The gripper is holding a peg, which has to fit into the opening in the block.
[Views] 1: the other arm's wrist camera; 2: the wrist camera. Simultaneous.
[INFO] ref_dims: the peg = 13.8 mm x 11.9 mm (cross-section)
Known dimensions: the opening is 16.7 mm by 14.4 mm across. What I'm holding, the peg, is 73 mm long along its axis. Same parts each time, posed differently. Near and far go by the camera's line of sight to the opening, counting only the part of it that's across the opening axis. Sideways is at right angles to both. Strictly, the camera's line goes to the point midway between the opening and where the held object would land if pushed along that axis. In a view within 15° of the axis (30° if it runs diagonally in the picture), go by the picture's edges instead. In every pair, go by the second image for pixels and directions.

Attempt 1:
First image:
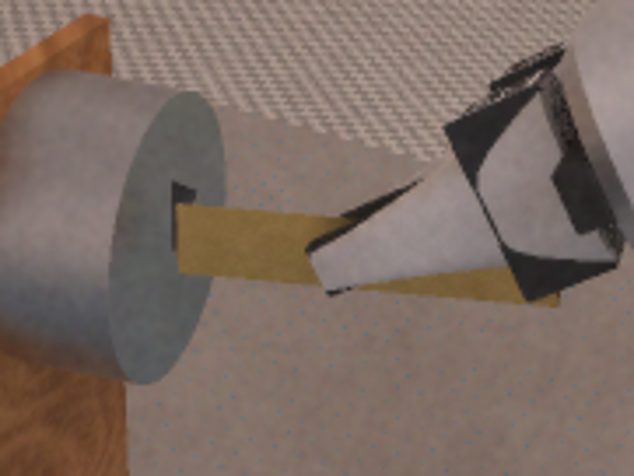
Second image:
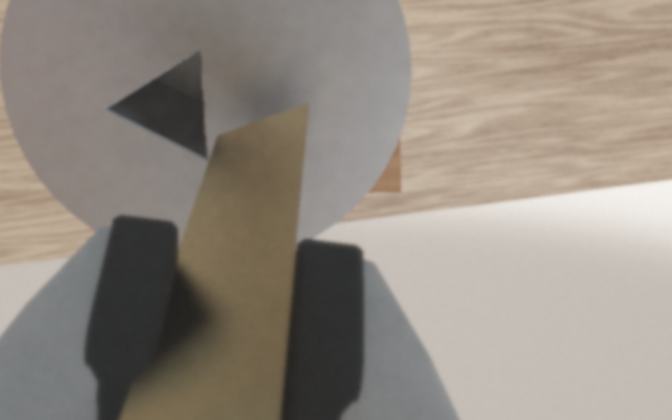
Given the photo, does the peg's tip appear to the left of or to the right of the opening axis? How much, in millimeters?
Right, 15.5 mm
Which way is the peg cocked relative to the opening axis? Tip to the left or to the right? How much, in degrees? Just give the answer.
Right, 3 deg
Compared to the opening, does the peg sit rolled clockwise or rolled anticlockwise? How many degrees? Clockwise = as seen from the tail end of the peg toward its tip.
Clockwise, 9 deg

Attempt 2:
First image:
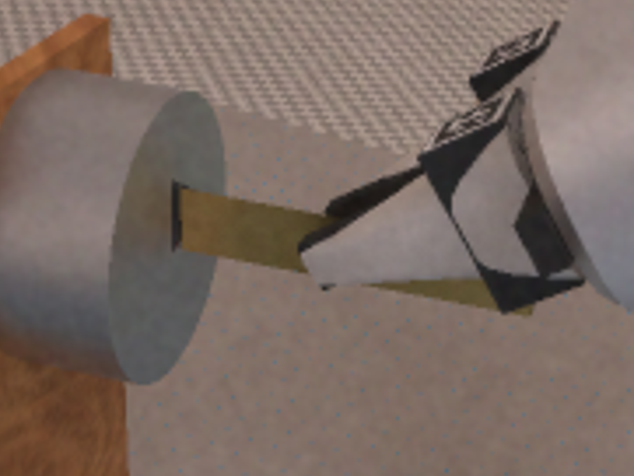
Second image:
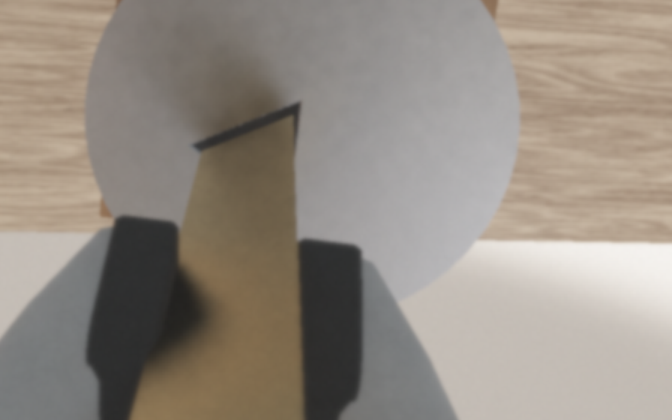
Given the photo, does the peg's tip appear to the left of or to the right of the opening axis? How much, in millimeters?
0.0 mm
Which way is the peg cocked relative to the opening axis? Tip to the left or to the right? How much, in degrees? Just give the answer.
0 deg
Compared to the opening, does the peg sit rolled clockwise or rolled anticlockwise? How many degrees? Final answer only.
0 deg

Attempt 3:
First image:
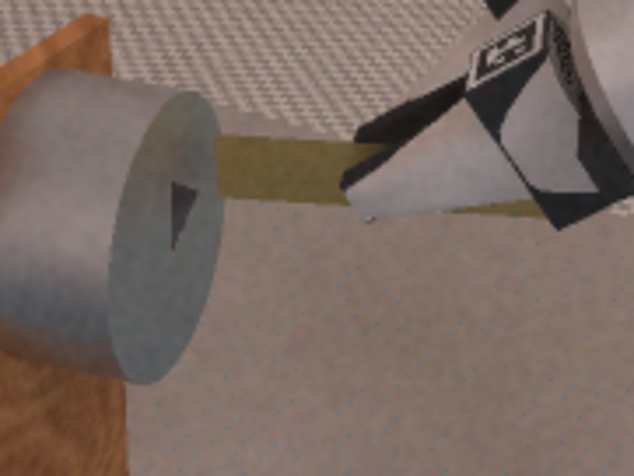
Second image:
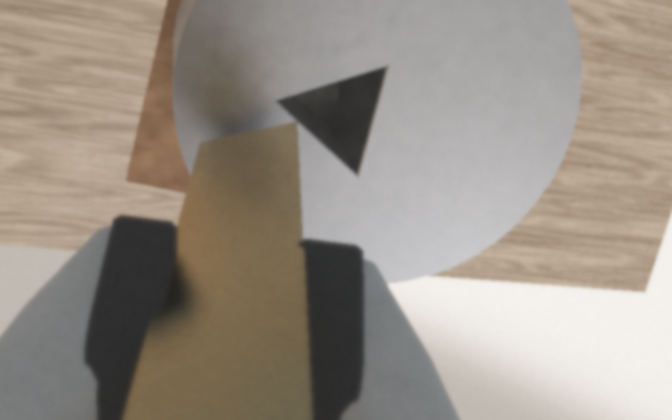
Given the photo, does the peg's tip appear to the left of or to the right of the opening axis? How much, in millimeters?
Left, 13.4 mm
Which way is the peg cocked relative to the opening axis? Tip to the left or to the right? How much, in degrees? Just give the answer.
Right, 8 deg
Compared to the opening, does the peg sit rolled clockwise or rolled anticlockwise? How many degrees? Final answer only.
Clockwise, 3 deg

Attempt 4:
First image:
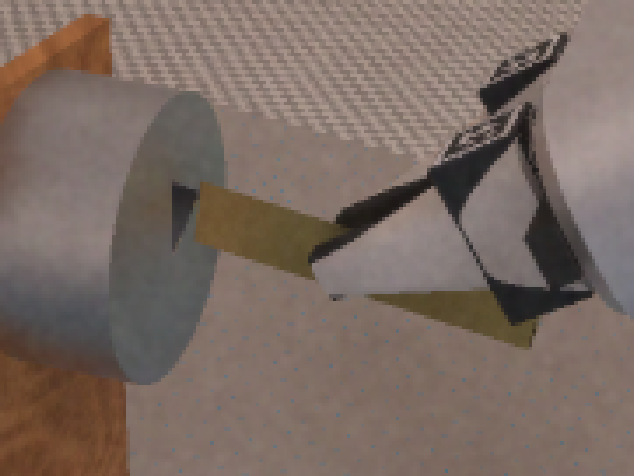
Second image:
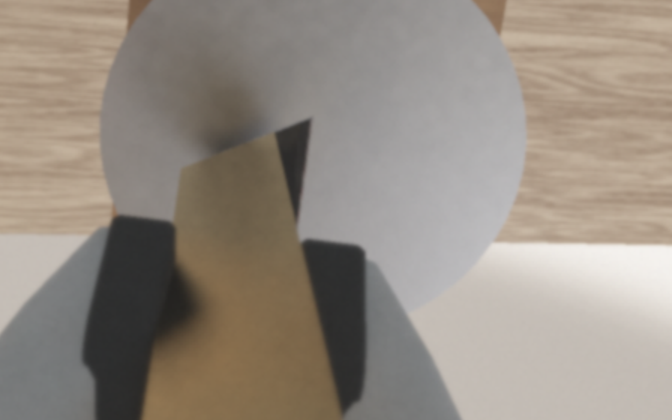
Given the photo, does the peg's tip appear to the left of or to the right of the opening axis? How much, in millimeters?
Left, 4.4 mm
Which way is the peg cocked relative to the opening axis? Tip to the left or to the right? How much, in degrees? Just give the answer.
Left, 4 deg
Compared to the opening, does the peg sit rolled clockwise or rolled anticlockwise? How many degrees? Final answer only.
Clockwise, 2 deg
